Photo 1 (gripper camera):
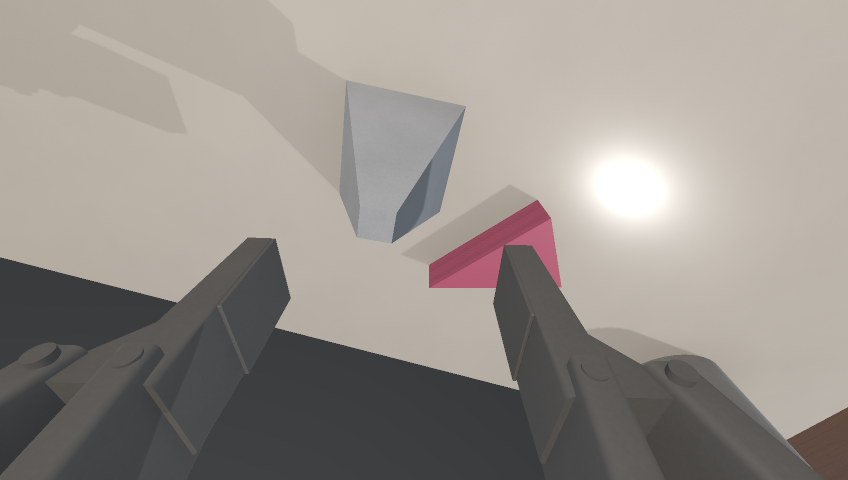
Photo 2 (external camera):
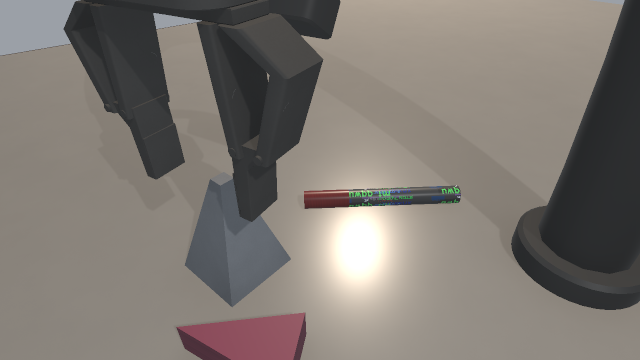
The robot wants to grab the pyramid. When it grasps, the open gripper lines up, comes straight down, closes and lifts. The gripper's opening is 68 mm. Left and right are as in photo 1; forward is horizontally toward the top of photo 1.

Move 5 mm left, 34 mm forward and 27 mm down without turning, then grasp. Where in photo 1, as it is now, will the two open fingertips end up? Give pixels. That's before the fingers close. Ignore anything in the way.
[276, 139] and [479, 145]

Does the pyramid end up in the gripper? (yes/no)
yes

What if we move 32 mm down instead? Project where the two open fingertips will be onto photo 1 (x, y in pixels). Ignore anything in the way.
[314, 223] and [483, 227]

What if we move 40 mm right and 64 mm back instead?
[412, 393] and [573, 397]
